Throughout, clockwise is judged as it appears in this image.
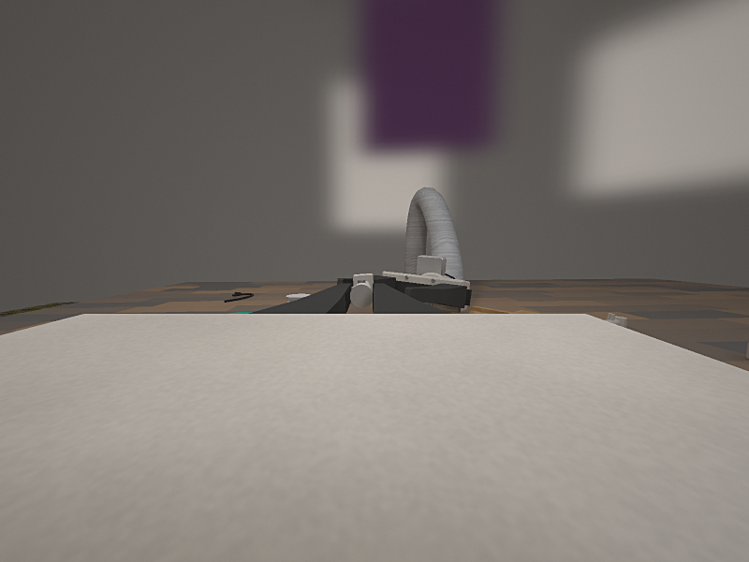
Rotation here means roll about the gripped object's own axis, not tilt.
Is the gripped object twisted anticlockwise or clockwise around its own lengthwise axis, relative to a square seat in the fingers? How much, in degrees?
anticlockwise, 4.0°
